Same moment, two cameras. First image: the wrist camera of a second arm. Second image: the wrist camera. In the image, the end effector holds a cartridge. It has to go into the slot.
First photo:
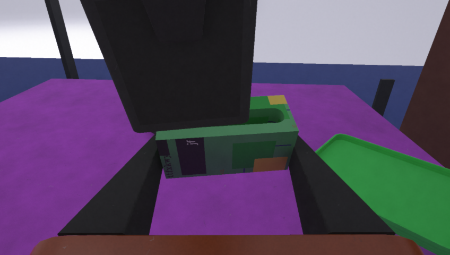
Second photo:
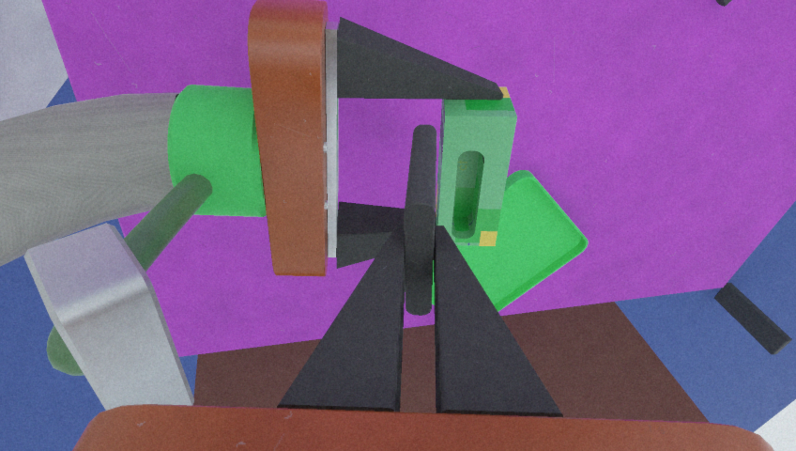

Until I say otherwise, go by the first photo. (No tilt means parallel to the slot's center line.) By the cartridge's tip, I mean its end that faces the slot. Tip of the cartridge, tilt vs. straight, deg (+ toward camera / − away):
-2°

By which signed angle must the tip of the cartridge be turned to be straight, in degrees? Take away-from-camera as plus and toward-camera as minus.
-2°

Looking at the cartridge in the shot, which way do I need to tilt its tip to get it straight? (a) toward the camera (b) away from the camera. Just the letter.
a

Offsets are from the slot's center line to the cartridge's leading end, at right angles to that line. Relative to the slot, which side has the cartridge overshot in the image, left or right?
Left

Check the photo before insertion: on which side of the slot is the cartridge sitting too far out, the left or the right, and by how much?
The left, 23.2 mm

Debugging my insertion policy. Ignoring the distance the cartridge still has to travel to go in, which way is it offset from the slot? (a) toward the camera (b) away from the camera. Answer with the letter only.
a

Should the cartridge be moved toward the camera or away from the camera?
away from the camera

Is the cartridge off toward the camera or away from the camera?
toward the camera
